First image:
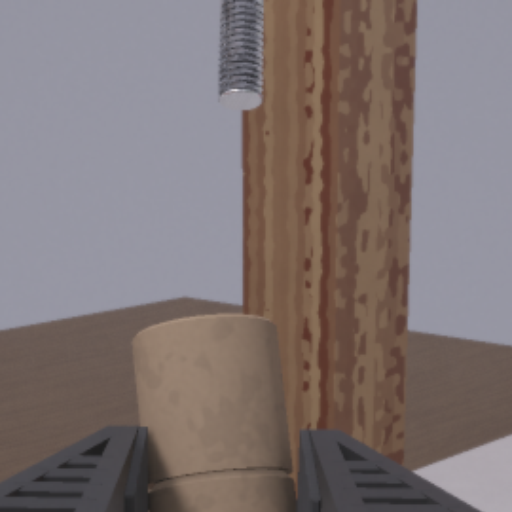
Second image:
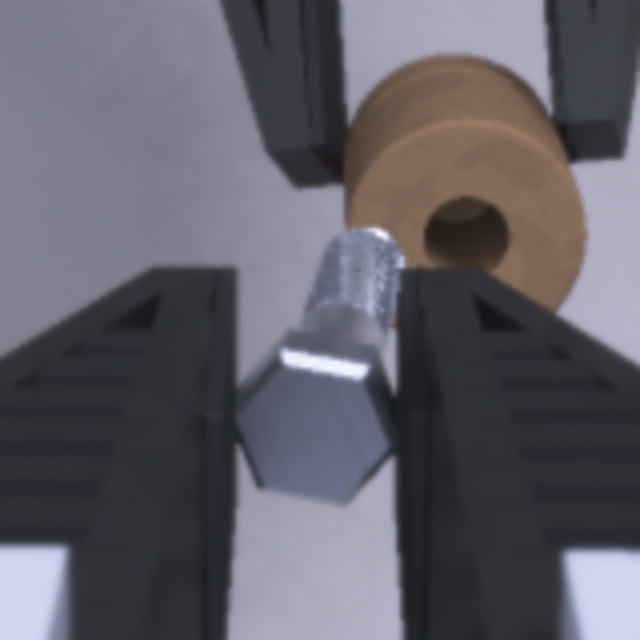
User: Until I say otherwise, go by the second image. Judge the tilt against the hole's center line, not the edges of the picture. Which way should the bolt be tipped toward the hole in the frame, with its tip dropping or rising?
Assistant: dropping

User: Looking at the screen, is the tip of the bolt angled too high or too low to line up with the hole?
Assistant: Too high

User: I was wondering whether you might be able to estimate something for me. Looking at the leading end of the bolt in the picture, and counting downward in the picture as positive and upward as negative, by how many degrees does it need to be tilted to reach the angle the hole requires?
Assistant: +3.7°

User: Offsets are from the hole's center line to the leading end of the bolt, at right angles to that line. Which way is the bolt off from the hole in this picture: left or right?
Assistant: left

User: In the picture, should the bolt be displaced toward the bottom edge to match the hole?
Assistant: Yes

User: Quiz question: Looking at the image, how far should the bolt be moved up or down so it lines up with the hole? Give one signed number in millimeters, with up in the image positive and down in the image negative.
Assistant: -4.7 mm

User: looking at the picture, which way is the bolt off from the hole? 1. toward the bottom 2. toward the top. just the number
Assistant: 2

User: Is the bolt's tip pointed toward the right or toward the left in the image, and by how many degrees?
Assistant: Toward the right, 6.5°

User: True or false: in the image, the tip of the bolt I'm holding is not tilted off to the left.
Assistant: True

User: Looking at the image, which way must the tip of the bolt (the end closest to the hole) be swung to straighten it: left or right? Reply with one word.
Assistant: left
